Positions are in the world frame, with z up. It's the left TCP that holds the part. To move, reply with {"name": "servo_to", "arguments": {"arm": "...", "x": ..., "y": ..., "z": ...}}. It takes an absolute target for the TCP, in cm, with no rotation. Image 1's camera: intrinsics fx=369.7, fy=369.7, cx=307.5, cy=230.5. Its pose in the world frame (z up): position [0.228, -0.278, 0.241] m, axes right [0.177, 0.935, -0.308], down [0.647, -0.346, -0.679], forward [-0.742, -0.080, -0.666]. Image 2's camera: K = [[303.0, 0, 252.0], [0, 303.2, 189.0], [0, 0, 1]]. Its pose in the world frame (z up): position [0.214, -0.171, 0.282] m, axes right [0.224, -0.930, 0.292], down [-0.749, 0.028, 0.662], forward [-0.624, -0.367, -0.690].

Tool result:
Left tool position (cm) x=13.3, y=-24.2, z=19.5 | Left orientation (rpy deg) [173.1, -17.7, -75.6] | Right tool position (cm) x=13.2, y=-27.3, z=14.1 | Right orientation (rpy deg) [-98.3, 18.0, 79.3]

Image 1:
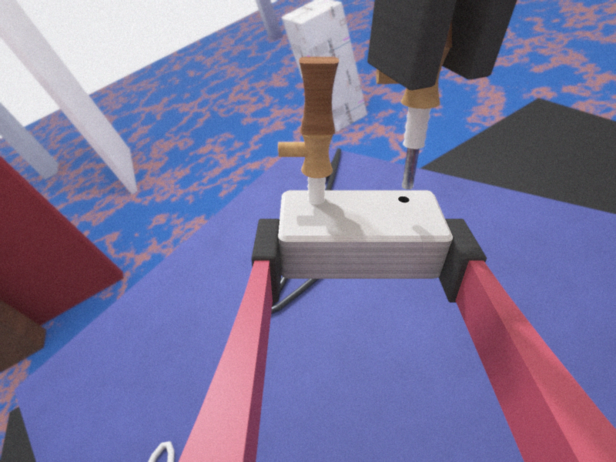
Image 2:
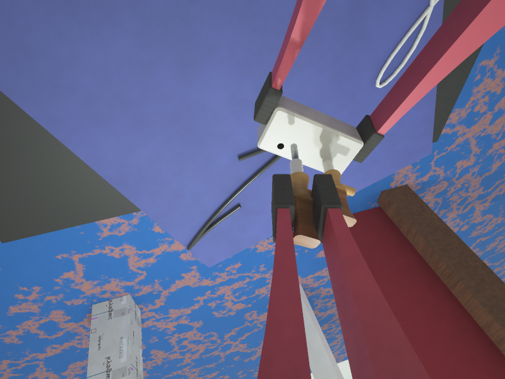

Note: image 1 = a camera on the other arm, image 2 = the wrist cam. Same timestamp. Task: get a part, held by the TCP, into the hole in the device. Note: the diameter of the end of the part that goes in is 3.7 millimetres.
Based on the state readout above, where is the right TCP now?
x=13.2, y=-27.3, z=14.1

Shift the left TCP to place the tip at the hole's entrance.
{"name": "servo_to", "arguments": {"arm": "left", "x": 12.4, "y": -24.2, "z": 18.3}}

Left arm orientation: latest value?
[173.1, -17.7, -75.6]

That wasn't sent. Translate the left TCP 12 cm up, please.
{"name": "servo_to", "arguments": {"arm": "left", "x": 13.3, "y": -24.2, "z": 31.5}}
